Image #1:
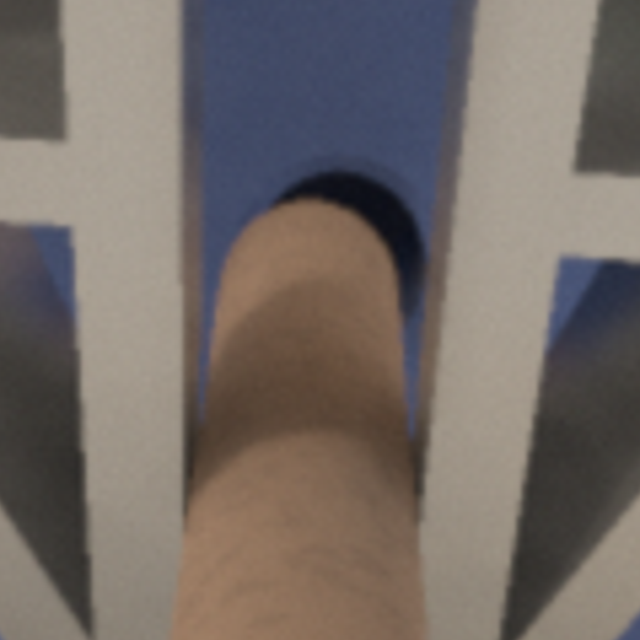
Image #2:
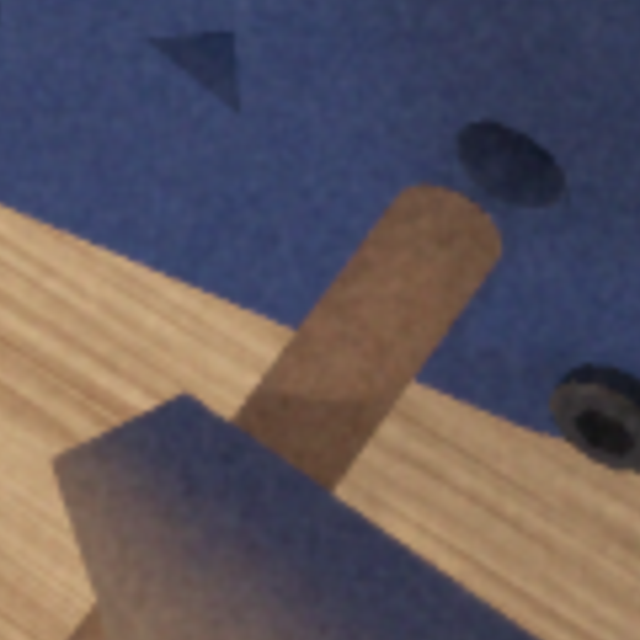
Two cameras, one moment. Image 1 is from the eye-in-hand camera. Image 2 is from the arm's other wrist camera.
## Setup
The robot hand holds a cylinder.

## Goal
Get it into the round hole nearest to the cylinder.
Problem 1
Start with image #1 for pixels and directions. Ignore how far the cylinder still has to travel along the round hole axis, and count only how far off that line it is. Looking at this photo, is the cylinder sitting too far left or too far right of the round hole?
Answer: It's sitting too far left.

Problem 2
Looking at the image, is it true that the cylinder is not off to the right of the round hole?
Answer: Yes

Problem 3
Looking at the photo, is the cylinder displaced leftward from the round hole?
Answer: Yes

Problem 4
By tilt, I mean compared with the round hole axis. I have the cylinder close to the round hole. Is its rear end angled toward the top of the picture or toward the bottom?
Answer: Top
